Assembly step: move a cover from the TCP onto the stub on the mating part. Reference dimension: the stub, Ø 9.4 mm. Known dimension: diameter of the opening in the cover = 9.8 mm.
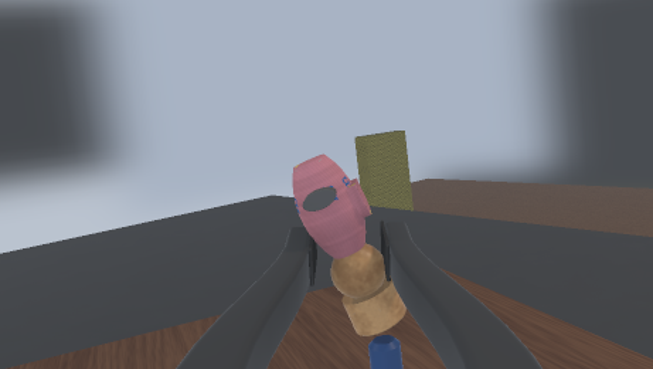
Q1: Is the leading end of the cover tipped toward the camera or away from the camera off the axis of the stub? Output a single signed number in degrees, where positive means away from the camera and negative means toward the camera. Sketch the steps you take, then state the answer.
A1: If it were straight, the cover would be seen about 68° from end-on
It's seen about 67° from end-on
Its back end leans 68 - 67 = 1° toward the camera, so its leading end points away from the camera
=> +1
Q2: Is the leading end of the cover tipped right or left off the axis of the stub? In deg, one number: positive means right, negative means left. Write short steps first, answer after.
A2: Leading end at (381, 320)
50 mm back along its center line: (311, 167)
If it were straight, that would be at (362, 152)
The difference has a component of 52.2 px left
At about 3.49 px/mm, that's 52.2 / 3.49 = 15.0 mm
Its back end leans asin(15.0 / 50) = 17° that way, so its leading end points right
=> +17
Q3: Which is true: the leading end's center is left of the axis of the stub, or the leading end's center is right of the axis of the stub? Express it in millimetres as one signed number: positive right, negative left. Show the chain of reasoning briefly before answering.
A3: Leading end at (381, 320), stub at (383, 339)
Gap along the axis ≈ 4.9 mm
Pushed straight on, it lands at (383, 336)
Its miss has a component of 0.1 px left
Scale that way ≈ 3.4 px/mm
Offset = 0.1 / 3.4 = 0.0 mm
=> 0.0
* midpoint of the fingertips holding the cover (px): (348, 238)
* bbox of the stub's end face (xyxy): [372, 334, 394, 344]
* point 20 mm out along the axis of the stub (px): (376, 272)
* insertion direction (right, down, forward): [0.11, 0.99, 0.08]
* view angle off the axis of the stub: 66°
